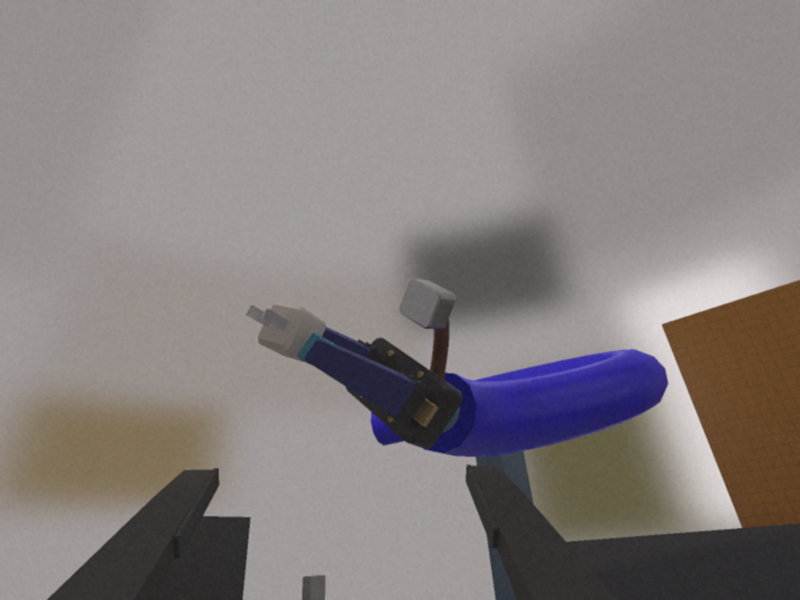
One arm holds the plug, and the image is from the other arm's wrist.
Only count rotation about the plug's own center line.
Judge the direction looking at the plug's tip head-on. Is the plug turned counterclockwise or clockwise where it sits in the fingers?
Counterclockwise

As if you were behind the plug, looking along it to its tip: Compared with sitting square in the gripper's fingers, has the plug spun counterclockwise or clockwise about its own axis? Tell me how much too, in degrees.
Clockwise, 18°

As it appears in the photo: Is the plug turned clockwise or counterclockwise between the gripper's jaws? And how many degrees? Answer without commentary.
Counterclockwise, 18°
